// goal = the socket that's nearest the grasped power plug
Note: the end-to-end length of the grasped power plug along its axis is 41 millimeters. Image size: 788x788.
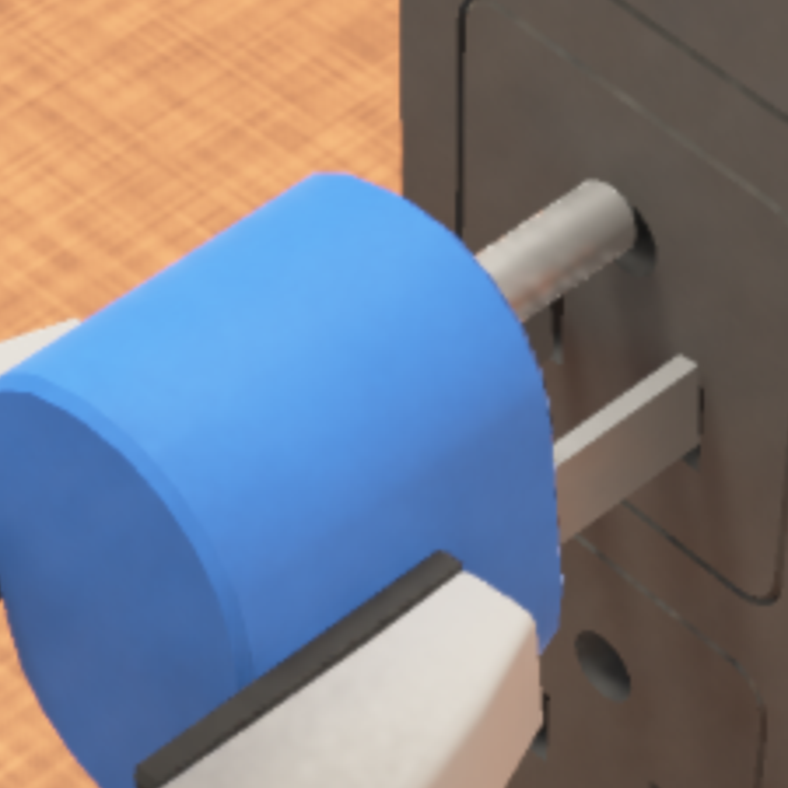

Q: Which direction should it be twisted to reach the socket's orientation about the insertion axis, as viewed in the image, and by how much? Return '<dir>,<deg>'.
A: clockwise,5
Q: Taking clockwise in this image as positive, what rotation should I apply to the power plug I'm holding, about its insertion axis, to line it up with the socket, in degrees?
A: +5°
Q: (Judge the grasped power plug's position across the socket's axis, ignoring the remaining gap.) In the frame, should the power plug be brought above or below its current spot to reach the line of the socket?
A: Below
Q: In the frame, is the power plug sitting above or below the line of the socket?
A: Above
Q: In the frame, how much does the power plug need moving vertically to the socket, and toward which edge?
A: 1 mm, toward the bottom edge
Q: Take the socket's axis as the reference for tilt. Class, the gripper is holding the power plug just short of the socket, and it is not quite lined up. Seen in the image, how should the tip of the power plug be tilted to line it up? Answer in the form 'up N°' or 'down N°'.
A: down 3°
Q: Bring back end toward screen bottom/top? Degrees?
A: Toward screen top, 3°
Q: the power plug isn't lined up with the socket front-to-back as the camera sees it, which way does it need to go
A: back, away from the camera
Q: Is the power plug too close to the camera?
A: Yes.
